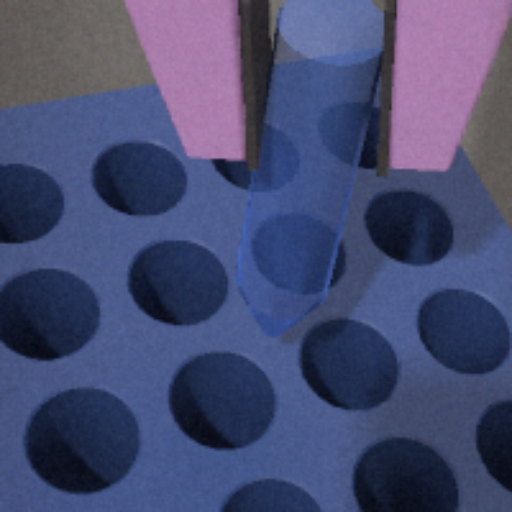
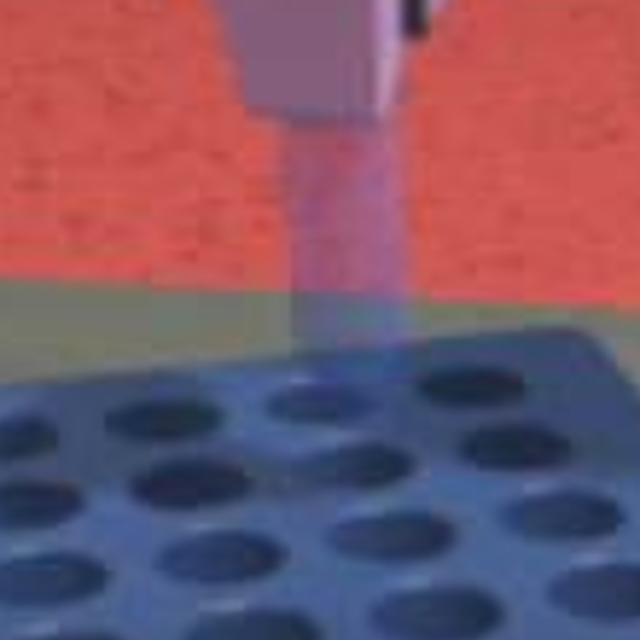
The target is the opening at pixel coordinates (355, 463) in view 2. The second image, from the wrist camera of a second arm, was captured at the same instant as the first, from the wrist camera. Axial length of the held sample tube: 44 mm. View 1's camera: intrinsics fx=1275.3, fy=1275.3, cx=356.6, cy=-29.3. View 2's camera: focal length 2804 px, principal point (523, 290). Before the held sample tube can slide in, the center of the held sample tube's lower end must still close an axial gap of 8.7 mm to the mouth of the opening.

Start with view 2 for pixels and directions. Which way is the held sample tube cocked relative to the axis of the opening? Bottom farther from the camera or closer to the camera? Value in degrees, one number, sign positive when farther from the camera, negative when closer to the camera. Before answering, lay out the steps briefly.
If it were straight, the held sample tube would be seen about 66° from end-on
It's seen about 63° from end-on
Its top leans 66 - 63 = 3° closer to the camera, so its bottom points farther from the camera
=> 3
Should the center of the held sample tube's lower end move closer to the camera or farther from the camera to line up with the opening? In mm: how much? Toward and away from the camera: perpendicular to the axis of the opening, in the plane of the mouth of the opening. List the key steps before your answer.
View 2: bottom at (357, 424), opening at (355, 463)
View 1: bottom at (272, 327), opening at (350, 361)
Let g be the gap along the axis, d the offset away from view 2's camera, and s the offset to the right in view 2
s ≈ 0.2 mm
In view 2 it looks 3.5 mm out along the axis: 0.91 g + 0.41 d = 3.5
In view 1 it looks -9.0 mm across the axis (right is positive): 0.84 d + 0.54 s = -9.0
Solving: g = 8.7 mm, d = -10.8 mm
=> 10.8 mm farther
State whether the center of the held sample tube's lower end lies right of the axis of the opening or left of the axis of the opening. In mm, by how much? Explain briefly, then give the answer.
Bottom at (357, 424), opening at (355, 463)
Gap along the axis ≈ 8.7 mm
Pushed straight in, it lands at (359, 513)
Its miss has a component of 2.7 px right
Scale that way ≈ 10.94 px/mm
Offset = 2.7 / 10.94 = 0.2 mm
=> 0.2 mm right
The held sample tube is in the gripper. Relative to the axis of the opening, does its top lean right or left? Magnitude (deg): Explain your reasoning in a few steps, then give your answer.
Bottom at (357, 424)
20 mm back along its center line: (340, 217)
If it were straight, that would be at (351, 211)
The difference has a component of 11.9 px left
At about 11.67 px/mm, that's 11.9 / 11.67 = 1.0 mm
Its top leans asin(1.0 / 20) = 3° that way, so its bottom points right
=> 3° left
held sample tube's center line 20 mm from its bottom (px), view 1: (296, 207)
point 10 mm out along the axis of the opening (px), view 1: (371, 313)
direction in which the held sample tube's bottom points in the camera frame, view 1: [-0.16, 0.76, 0.63]
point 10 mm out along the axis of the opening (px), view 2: (352, 364)
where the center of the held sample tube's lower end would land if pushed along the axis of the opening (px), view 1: (258, 370)
